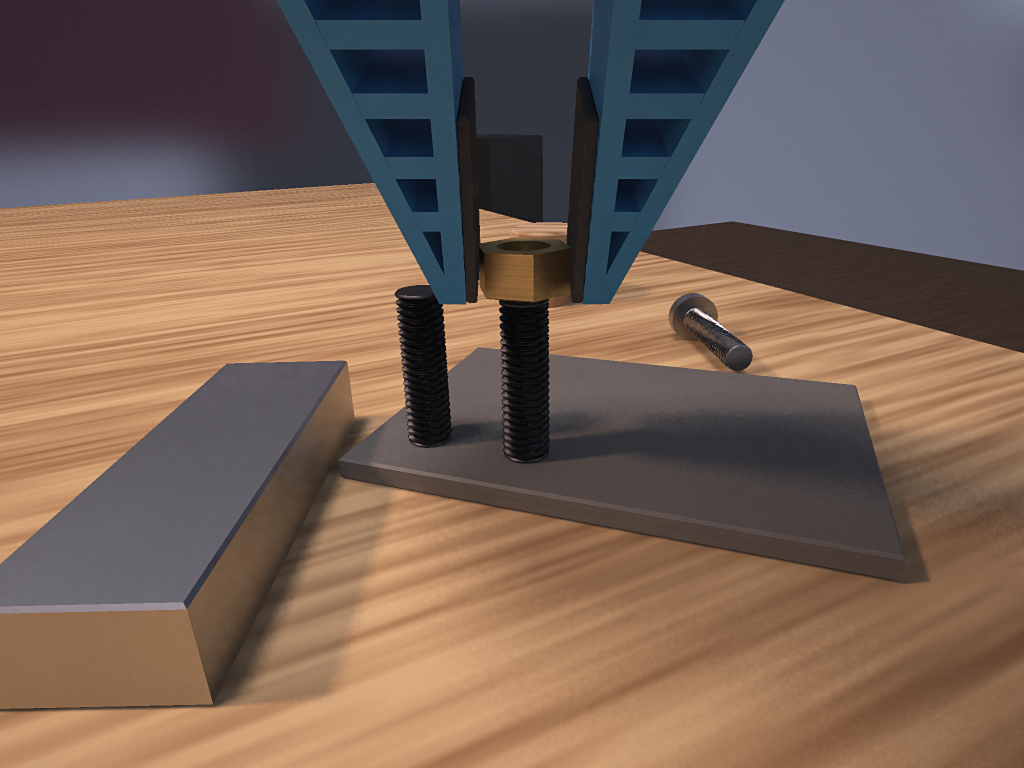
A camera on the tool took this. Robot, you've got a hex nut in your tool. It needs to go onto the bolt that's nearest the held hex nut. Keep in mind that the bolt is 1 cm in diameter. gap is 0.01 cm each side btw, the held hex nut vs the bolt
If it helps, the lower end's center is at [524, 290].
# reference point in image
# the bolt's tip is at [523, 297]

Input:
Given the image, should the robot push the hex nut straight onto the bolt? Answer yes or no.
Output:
Yes. It's lined up and straight, so guide it straight on.
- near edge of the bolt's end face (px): [523, 304]
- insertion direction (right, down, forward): [0.02, 0.92, 0.39]
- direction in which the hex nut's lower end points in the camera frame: [0.02, 0.92, 0.39]
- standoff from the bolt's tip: 1.4 mm
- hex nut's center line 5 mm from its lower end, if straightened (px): [523, 264]
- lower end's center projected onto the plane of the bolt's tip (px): [524, 297]
